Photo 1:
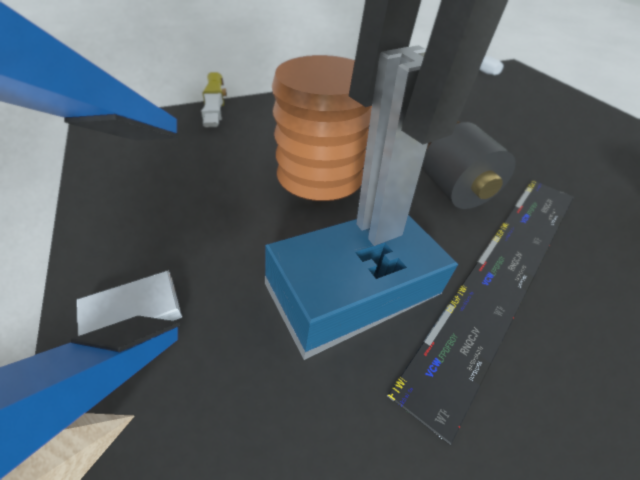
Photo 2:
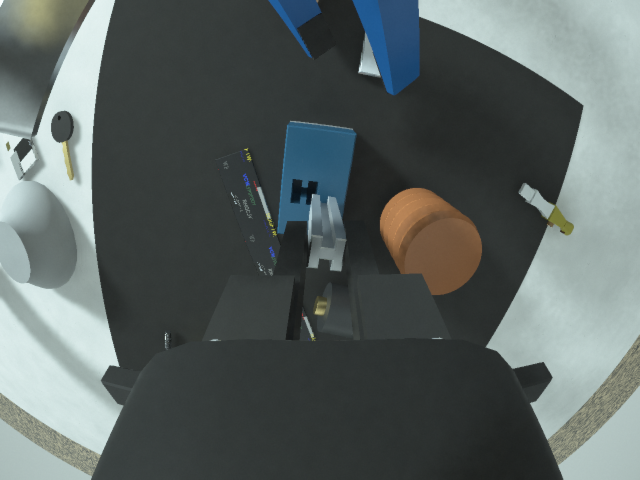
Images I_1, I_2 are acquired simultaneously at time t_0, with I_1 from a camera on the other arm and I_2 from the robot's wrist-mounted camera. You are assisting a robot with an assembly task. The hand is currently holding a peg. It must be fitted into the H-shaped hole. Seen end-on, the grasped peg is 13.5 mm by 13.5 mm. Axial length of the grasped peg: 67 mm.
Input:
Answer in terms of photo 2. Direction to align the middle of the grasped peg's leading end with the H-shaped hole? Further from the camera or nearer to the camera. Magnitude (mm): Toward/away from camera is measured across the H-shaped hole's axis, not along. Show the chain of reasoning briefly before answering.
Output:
Photo 2: tip at [322, 206], H-shaped hole at [304, 192]
Photo 1: tip at [378, 230], H-shaped hole at [380, 259]
Let g be the gap along the axis, d the offset away from photo 2's camera, and s the offset to the right in photo 2
s ≈ 10.7 mm
In photo 2 it looks 7.0 mm out along the axis: 0.32 g + 0.94 d - 0.09 s = 7.0
In photo 1 it looks 11.2 mm out along the axis: 0.71 g + 0.57 d + 0.41 s = 11.2
Solving: g = 3.8 mm, d = 7.2 mm
Answer: nearer, 7.2 mm
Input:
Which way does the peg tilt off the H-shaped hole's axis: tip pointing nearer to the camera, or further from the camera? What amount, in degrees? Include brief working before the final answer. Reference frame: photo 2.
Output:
If it were straight, the peg would be seen about 21° from end-on
It's seen about 15° from end-on
Its rear end leans 21 - 15 = 6° nearer to the camera, so its tip points further from the camera
Answer: further, 6 degrees
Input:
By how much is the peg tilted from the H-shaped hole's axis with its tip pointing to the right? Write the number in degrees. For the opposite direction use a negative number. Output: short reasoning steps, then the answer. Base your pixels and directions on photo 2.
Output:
Tip at [322, 206]
50 mm back along its center line: [325, 237]
If it were straight, that would be at [324, 248]
The difference has a component of 0.5 px to the right
At about 2.33 px/mm, that's 0.5 / 2.33 = 0.2 mm
Its rear end leans asin(0.2 / 50) = 0° that way
Answer: 0
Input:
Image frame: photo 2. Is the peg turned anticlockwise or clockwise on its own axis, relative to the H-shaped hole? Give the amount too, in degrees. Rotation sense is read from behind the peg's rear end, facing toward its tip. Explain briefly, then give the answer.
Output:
Across its tip, its midline runs from [311, 205] to [332, 208]
Matched to the H-shaped hole, that would run from [311, 205] to [332, 207]
So it's rolled about 1° clockwise
Answer: clockwise, 1 degree
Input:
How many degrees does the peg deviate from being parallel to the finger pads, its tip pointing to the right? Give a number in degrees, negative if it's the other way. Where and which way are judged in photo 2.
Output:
-2
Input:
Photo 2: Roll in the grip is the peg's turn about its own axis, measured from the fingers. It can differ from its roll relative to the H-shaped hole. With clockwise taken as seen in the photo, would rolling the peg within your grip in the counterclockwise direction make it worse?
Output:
No
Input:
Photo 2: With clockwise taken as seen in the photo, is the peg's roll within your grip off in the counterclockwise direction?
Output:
No
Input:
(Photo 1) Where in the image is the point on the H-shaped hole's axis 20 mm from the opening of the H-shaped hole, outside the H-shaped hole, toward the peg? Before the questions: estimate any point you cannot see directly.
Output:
[393, 221]
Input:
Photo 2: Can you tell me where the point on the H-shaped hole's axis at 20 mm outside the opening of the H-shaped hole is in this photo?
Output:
[302, 204]
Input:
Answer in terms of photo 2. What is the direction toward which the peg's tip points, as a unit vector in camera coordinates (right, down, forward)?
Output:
[-0.02, -0.37, 0.93]
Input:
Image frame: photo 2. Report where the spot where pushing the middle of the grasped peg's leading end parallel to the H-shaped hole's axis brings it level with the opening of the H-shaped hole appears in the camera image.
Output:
[322, 204]
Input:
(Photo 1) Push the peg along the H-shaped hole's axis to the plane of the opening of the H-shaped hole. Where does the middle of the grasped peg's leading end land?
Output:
[376, 237]
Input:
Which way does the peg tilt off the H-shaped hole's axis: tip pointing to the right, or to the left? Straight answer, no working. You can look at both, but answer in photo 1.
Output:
right
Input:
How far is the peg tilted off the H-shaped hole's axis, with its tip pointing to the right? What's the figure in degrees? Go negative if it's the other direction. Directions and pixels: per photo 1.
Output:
4
